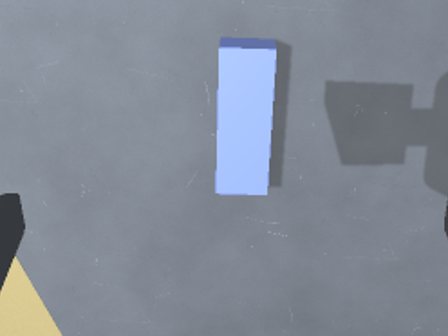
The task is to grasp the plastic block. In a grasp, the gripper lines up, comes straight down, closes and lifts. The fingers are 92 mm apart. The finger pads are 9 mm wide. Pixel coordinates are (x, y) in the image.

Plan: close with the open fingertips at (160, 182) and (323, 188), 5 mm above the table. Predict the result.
It's held firmly, and lifts cleanly.
